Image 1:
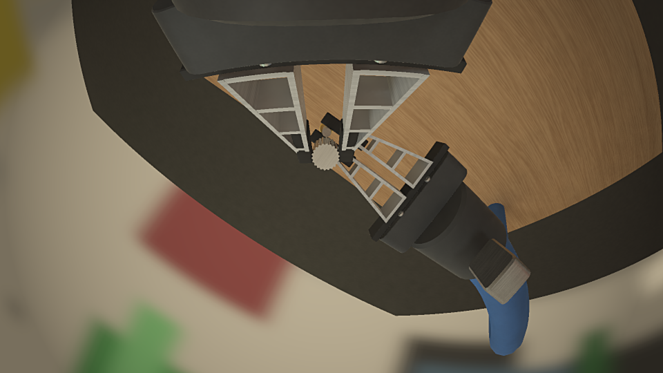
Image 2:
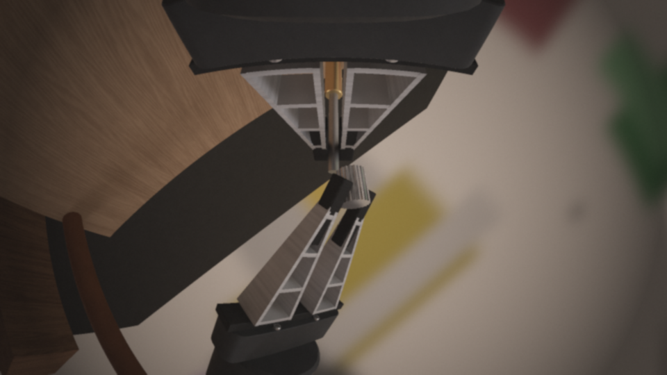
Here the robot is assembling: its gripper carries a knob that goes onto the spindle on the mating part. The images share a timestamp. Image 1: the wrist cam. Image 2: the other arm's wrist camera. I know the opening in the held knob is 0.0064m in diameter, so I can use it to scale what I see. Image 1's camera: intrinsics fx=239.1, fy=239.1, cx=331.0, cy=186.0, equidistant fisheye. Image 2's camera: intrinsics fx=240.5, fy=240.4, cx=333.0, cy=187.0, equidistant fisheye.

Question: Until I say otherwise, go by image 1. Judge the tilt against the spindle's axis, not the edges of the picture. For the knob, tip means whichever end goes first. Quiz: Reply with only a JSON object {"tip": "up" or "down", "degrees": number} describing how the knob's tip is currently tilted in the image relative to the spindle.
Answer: {"tip": "up", "degrees": 7}
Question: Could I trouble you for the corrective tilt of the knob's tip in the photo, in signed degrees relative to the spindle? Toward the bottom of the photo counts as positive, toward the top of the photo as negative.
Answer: +7°
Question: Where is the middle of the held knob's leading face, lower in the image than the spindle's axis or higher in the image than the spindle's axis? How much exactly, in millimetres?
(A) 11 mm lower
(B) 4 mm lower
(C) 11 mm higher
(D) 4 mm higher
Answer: A
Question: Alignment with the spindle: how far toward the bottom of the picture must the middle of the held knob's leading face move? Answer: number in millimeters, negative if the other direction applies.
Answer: -11
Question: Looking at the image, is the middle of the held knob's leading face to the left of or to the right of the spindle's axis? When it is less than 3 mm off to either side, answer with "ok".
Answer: ok
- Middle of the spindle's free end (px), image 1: (326,132)
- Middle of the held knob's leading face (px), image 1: (325,148)
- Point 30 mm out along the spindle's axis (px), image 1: (327,135)
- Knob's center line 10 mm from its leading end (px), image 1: (325,152)
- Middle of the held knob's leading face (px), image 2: (350,171)
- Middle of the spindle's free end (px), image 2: (333,171)
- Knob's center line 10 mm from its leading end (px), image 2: (352,187)
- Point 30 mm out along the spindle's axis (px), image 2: (333,223)
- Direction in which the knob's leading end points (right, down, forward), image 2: [-0.10, -0.93, 0.37]
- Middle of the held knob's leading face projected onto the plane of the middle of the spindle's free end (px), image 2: (350,168)
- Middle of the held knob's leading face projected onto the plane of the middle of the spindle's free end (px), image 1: (325,148)
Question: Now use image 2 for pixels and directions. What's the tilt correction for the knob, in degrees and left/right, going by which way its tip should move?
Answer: 6° right
